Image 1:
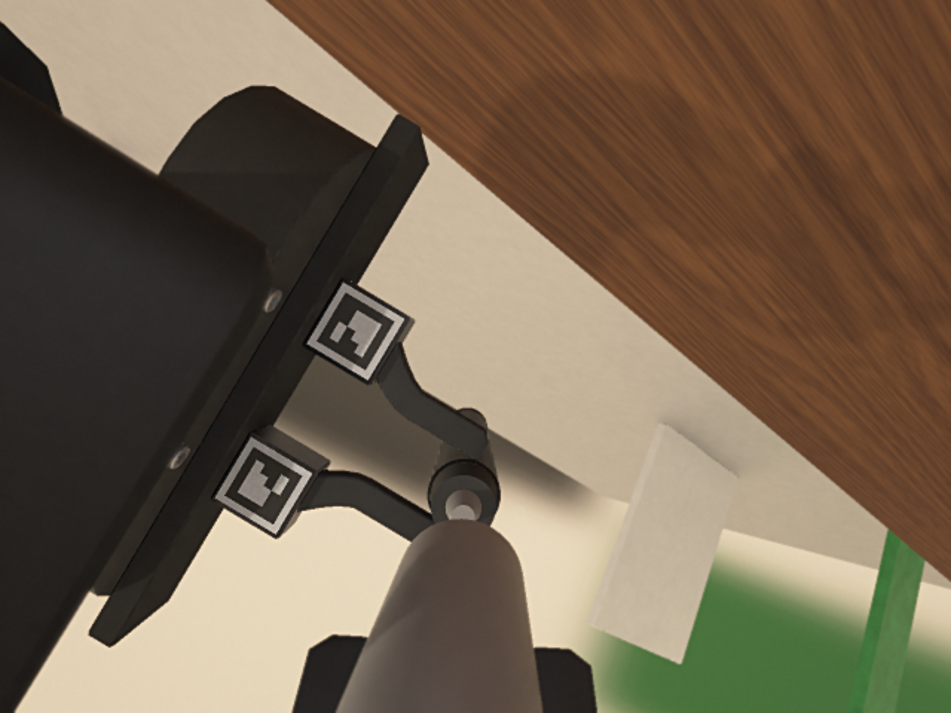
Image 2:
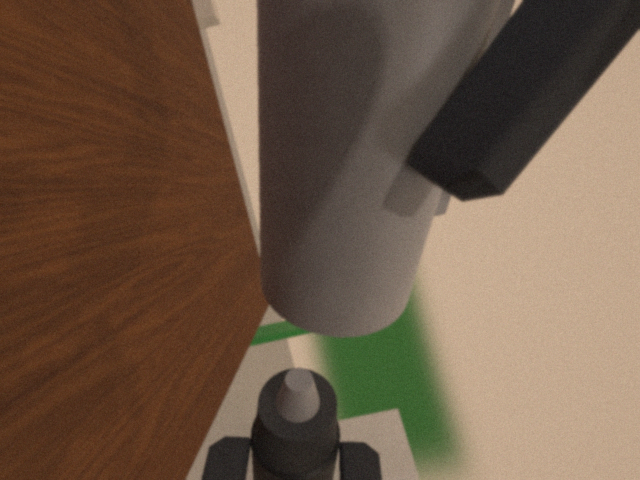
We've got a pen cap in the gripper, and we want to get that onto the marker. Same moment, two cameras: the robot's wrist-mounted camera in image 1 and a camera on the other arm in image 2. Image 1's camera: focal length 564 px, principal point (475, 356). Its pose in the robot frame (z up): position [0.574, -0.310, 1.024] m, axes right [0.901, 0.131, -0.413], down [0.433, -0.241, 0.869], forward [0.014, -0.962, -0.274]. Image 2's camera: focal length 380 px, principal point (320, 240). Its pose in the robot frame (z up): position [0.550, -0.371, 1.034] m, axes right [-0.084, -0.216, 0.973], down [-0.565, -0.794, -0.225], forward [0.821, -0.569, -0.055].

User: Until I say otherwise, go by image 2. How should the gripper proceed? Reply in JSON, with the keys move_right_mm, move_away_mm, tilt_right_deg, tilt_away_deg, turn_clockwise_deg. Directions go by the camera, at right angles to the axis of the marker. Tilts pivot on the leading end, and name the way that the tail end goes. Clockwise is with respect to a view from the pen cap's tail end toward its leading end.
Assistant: {"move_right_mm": -3.9, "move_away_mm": -2.4, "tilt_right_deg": -1, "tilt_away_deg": 2, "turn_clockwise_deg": 0}
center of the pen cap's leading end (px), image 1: (460, 580)
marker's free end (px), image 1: (463, 516)
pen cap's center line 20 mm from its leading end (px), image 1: (451, 647)
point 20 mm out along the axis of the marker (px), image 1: (461, 554)
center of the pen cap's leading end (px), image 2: (334, 280)
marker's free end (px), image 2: (299, 379)
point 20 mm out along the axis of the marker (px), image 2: (305, 282)
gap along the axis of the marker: 18.8 mm
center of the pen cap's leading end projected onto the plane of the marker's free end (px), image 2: (324, 368)
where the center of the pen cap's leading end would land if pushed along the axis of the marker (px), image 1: (462, 540)
